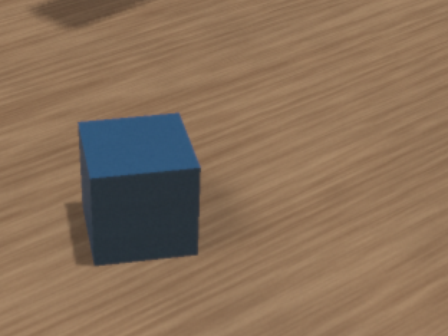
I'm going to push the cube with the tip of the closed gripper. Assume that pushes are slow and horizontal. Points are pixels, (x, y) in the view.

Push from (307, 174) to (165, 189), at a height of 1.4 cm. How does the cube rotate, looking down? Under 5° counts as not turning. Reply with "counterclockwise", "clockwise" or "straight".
straight
